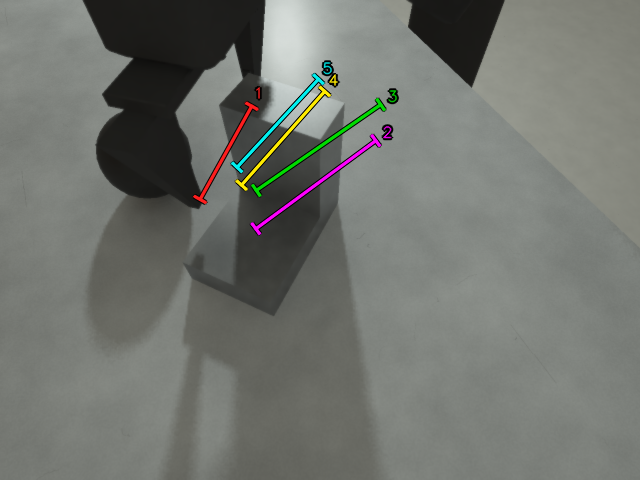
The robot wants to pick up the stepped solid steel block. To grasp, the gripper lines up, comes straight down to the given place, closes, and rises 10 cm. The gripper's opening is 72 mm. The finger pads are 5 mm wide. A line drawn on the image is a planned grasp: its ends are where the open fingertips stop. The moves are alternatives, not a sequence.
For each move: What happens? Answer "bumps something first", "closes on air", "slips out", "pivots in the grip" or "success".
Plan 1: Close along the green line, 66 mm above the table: slips out
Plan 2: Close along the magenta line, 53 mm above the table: closes on air
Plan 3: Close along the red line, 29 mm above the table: closes on air
